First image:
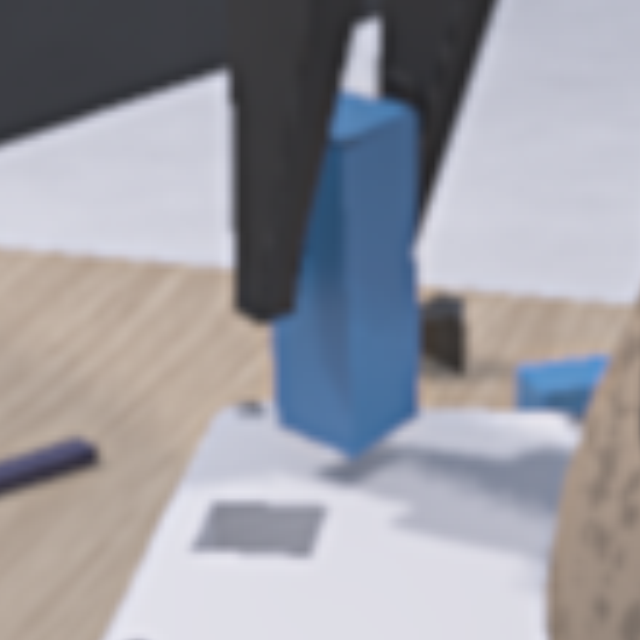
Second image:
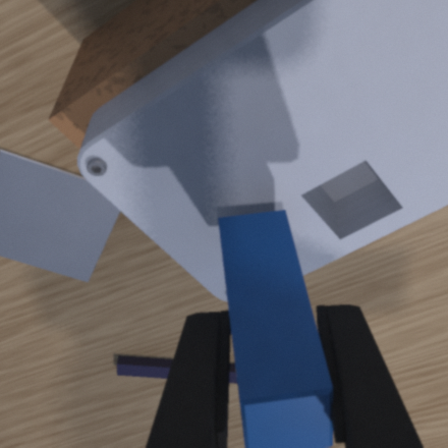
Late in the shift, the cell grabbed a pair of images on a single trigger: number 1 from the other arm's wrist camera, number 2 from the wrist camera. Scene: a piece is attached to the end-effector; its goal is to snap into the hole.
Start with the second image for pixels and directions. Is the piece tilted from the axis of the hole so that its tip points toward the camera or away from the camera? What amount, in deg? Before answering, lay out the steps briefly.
If it were straight, the piece would be seen about 43° from end-on
It's seen about 39° from end-on
Its tail end leans 43 - 39 = 4° toward the camera, so its tip points away from the camera
Final answer: away, 4 degrees

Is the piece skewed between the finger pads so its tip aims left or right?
left

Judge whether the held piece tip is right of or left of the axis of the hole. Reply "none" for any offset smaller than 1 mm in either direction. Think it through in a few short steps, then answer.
Tip at [253, 238], hole at [352, 201]
Gap along the axis ≈ 7.1 mm
Pushed straight in, it lands at [253, 217]
Its miss has a component of 100.0 px left
Scale that way ≈ 4.31 px/mm
Offset = 100.0 / 4.31 = 23.2 mm
Final answer: left

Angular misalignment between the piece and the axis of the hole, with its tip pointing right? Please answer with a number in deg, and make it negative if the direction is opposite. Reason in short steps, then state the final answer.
Tip at [253, 238]
30 mm back along its center line: [271, 337]
If it were straight, that would be at [254, 347]
The difference has a component of 19.2 px right
At about 5.24 px/mm, that's 19.2 / 5.24 = 3.7 mm
Its tail end leans asin(3.7 / 30) = 7° that way, so its tip points left
Final answer: -7

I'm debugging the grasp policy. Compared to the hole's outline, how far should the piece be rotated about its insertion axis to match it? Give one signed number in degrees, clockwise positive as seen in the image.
-33°

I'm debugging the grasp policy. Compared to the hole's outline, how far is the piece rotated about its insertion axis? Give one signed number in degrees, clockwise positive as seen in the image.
33°

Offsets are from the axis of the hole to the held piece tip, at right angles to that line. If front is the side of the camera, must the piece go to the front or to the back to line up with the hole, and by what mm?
To the front, 2.3 mm.

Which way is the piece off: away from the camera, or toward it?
away
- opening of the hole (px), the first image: [260, 527]
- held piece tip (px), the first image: [348, 424]
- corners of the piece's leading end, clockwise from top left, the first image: [282, 428], [343, 391], [414, 420], [353, 459]
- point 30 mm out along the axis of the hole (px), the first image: [254, 328]
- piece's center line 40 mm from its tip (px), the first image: [339, 177]
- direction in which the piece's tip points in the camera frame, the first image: [0.06, 0.86, 0.51]
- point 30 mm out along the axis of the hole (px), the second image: [370, 301]
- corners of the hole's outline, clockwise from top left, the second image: [300, 195], [365, 160], [403, 208], [340, 239]
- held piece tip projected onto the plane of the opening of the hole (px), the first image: [348, 468]

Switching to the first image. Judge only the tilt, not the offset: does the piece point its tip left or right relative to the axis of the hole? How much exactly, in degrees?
right, 1 degree
